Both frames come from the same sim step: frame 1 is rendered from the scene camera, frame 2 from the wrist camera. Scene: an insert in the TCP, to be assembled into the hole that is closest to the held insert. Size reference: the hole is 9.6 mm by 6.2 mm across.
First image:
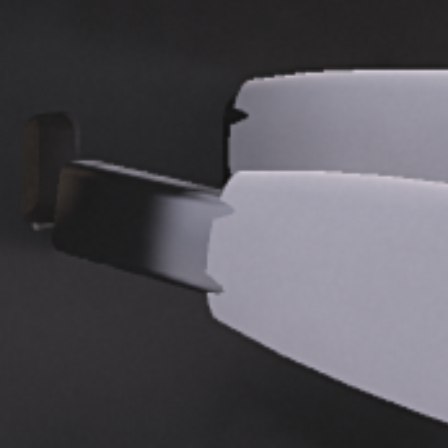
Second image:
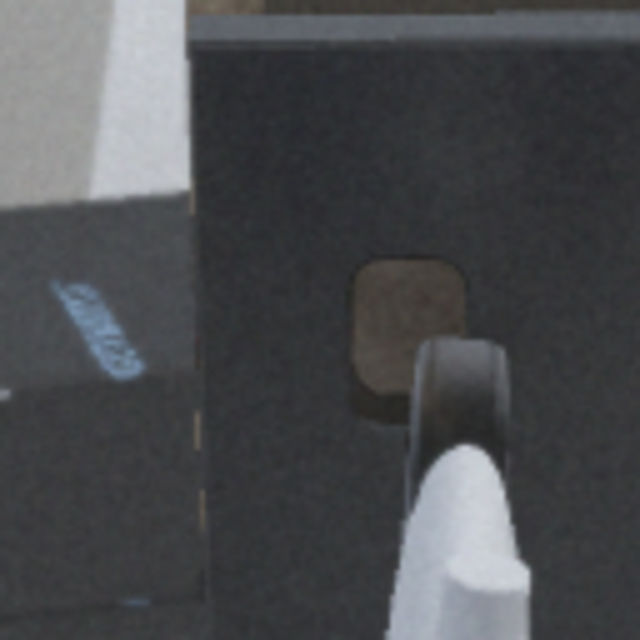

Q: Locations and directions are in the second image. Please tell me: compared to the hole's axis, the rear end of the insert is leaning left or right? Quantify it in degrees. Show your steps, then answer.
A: Tip at (456, 406)
20 mm back along its center line: (455, 565)
If it were straight, that would be at (458, 546)
The difference has a component of 3.0 px left
At about 19.66 px/mm, that's 3.0 / 19.66 = 0.2 mm
Its rear end leans asin(0.2 / 20) = 1° that way, so its tip points right
Answer: 1° left

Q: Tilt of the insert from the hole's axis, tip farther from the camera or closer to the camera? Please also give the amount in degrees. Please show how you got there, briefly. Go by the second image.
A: If it were straight, the insert would be seen about 21° from end-on
It's seen about 24° from end-on
Its rear end leans 24 - 21 = 3° farther from the camera, so its tip points closer to the camera
Answer: 3° closer

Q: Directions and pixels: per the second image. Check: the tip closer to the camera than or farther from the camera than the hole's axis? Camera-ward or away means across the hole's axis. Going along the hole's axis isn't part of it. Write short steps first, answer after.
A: The second image: tip at (456, 406), hole at (409, 345)
The first image: tip at (75, 206), hole at (51, 170)
Let g be the gap along the axis, d the offset away from the second image's camera, and s the offset to the right in the second image
s ≈ 2.6 mm
In the second image it looks 3.3 mm out along the axis: 0.34 g + 0.94 d - 0.02 s = 3.3
In the first image it looks 2.6 mm out along the axis: 0.67 g + 0.15 d + 0.72 s = 2.6
Solving: g = 0.3 mm, d = 3.5 mm
Answer: farther

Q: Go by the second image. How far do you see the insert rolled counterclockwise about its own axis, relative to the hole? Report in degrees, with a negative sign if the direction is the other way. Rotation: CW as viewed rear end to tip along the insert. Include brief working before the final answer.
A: Across its tip, its midline runs from (413, 402) to (498, 410)
Matched to the hole, that would run from (413, 406) to (499, 406)
So it's rolled about 6° clockwise
Answer: -6
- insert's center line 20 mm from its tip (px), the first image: (240, 248)
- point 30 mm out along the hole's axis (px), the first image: (310, 210)
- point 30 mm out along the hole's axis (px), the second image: (405, 557)
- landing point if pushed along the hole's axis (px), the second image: (456, 403)
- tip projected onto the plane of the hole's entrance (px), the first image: (73, 205)

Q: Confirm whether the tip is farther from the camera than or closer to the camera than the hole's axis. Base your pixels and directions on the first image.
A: farther
